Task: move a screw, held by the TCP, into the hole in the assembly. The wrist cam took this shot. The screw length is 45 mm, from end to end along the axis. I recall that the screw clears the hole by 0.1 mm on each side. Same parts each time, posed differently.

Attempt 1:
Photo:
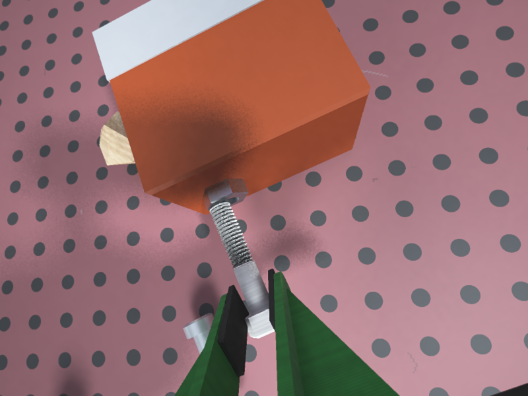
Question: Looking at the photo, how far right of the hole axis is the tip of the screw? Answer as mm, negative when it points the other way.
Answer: -3.5
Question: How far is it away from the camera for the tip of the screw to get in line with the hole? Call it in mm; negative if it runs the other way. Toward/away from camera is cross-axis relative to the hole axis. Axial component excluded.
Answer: -0.2
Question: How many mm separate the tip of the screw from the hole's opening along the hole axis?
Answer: 0.3 mm

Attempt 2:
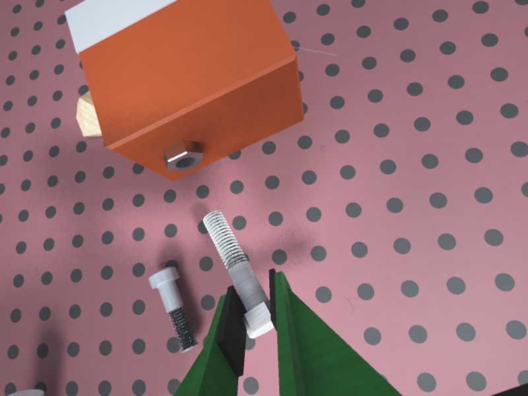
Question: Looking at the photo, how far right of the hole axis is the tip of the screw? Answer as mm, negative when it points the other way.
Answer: 2.6
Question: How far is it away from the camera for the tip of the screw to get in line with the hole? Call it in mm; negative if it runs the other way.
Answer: 1.6
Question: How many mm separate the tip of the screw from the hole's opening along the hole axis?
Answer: 25.4 mm
